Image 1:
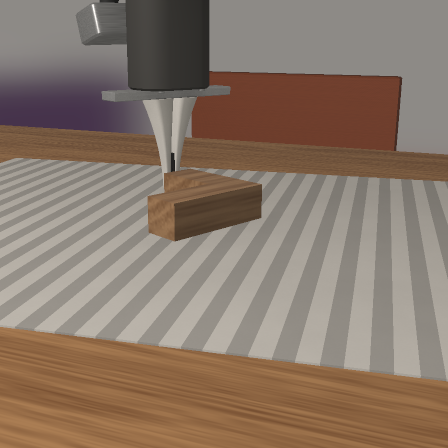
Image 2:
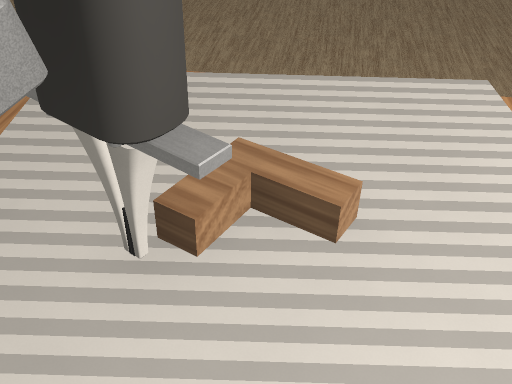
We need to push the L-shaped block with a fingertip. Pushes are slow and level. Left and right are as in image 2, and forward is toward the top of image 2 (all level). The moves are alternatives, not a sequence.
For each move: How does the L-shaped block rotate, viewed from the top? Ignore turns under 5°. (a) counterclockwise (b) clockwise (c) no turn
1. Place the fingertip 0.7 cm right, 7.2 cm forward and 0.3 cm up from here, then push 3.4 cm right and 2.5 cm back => c
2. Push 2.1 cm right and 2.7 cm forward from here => b
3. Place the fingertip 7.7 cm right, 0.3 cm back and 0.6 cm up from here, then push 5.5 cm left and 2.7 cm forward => b
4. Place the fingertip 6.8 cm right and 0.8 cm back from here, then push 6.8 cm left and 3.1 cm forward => b
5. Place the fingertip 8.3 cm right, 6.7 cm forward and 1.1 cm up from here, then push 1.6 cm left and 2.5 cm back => b
